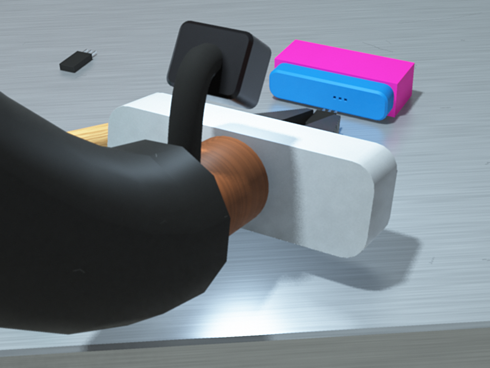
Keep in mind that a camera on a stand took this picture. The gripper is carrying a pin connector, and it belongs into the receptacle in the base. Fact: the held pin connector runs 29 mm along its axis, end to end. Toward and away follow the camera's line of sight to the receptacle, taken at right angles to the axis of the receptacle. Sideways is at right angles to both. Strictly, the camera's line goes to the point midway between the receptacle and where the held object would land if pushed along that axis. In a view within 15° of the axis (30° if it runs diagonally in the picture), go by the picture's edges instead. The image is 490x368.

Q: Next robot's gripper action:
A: Tilt the pin connector's tail end 11 degrees away from the camera, pivoting on its tip. Shift the pin connector 1 mm away from the camera. Then guide it straight in.
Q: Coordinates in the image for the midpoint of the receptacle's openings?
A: [339, 98]
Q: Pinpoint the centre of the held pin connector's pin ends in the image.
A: [330, 110]
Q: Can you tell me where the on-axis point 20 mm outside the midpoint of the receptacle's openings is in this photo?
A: [326, 114]
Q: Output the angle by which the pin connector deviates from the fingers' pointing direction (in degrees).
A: 8 degrees
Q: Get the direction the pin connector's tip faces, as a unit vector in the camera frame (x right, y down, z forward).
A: [0.36, -0.40, 0.84]
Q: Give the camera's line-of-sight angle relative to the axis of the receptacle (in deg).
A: 35 degrees
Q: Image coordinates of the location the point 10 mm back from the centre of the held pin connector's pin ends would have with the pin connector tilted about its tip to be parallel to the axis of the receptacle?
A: [323, 118]
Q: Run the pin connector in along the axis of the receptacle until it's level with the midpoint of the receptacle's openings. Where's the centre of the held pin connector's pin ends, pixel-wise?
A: [341, 98]
